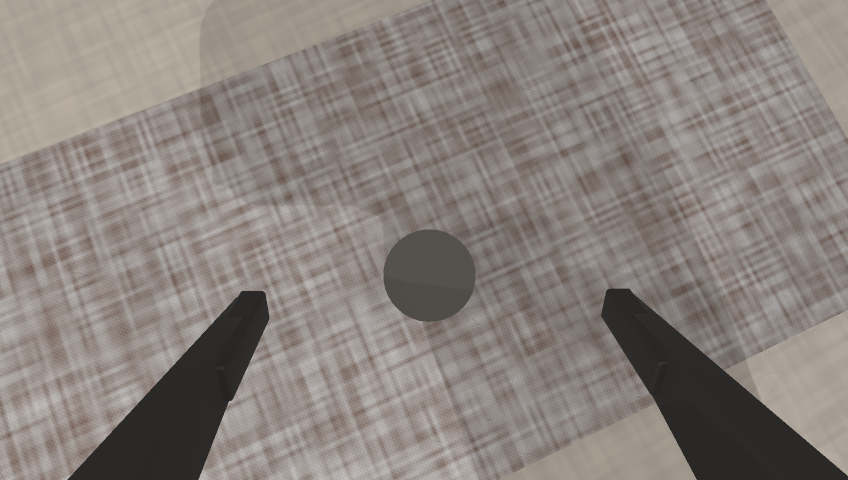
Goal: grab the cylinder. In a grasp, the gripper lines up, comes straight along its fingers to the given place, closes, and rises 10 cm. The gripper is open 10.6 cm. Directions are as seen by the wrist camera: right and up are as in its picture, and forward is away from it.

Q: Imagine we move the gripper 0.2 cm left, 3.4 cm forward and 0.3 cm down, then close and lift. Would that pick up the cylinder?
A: Yes.
